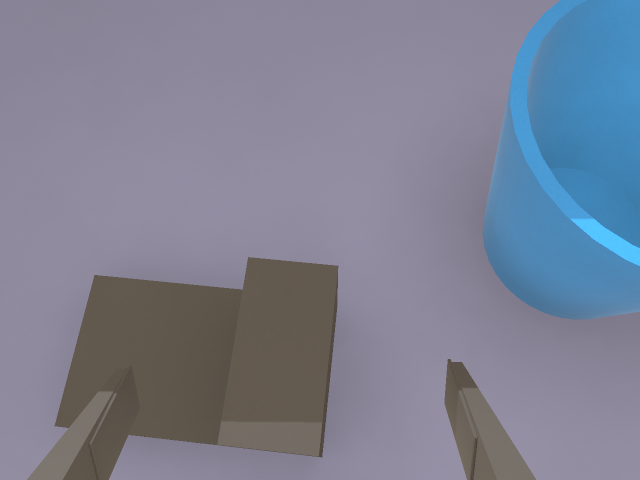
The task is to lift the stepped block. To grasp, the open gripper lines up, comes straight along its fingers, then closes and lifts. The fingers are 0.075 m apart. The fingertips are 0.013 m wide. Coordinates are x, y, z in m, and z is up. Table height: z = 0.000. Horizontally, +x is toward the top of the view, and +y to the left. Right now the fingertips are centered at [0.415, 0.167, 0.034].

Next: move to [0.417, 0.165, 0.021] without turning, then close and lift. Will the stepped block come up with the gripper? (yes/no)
yes

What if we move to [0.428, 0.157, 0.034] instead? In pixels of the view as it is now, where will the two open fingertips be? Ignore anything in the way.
[182, 334] and [482, 328]

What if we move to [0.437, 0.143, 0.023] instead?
[244, 307] and [520, 301]

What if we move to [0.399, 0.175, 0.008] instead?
[130, 459] and [404, 455]

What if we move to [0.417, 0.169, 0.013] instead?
[151, 389] and [421, 384]

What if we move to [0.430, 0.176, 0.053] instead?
[76, 309] and [415, 302]

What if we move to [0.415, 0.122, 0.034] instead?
[319, 386] and [633, 380]
